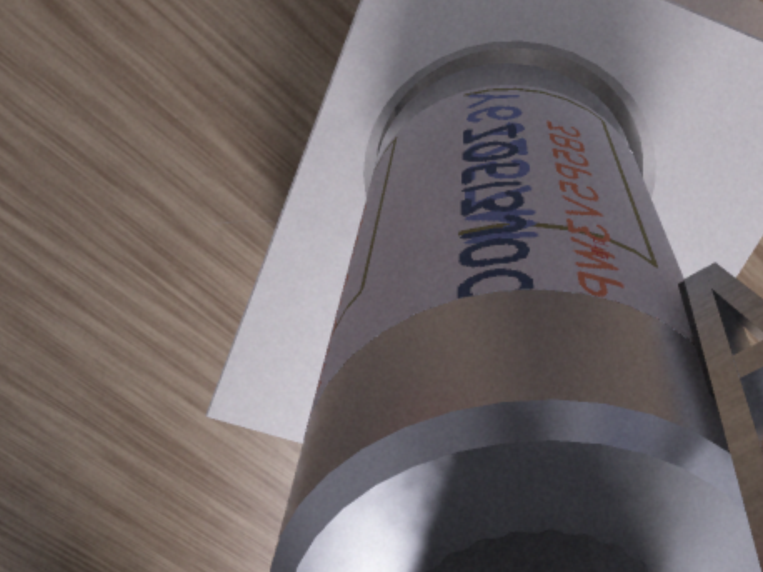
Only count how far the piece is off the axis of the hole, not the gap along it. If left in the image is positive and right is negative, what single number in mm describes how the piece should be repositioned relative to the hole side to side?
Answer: -1.1 mm
